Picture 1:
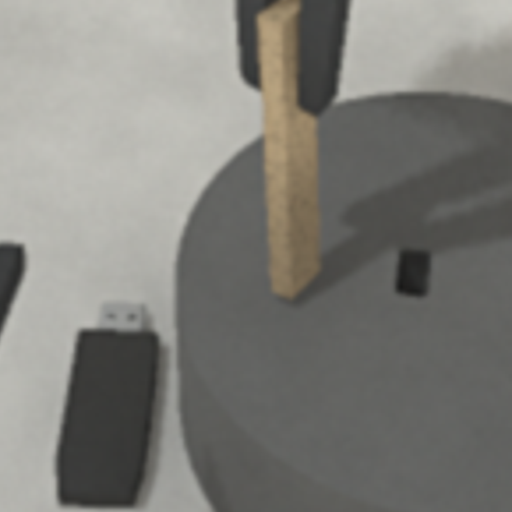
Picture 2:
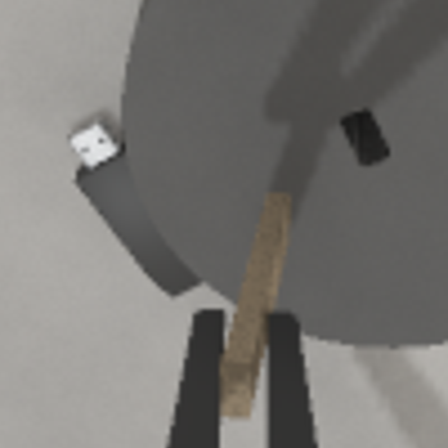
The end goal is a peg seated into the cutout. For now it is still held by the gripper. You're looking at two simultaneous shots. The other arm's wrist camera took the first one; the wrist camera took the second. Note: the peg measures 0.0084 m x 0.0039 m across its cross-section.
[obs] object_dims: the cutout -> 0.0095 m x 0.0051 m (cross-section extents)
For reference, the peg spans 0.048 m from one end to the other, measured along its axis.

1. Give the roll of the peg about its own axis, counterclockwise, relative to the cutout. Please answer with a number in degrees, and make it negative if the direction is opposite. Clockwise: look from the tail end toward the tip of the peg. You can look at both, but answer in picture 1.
-25
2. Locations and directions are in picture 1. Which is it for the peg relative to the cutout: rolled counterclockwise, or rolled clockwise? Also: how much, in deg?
25 degrees clockwise
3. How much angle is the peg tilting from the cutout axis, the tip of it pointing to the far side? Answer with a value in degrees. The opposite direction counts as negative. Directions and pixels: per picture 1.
-7
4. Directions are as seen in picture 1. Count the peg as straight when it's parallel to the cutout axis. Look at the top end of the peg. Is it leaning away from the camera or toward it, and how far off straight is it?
Away from the camera, 7 degrees
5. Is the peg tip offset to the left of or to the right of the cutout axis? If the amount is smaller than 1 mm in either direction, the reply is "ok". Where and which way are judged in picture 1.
Left
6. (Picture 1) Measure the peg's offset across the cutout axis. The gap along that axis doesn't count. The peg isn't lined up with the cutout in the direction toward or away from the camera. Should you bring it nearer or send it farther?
Farther
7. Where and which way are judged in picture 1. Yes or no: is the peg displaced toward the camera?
Yes
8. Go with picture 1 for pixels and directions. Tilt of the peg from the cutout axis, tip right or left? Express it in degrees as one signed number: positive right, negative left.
4
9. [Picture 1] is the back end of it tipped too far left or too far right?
left
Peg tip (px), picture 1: (296, 278)
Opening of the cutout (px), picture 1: (413, 271)
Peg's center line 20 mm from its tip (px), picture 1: (292, 173)
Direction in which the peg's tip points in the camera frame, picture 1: [0.03, 0.85, 0.52]
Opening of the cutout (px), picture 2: (365, 139)
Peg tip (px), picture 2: (278, 216)
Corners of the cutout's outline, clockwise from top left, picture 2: (338, 119), (369, 107), (392, 158), (362, 169)
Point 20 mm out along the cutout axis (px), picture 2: (376, 206)
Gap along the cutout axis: 2.1 mm
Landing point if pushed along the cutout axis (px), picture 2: (277, 210)
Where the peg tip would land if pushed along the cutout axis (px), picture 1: (295, 287)
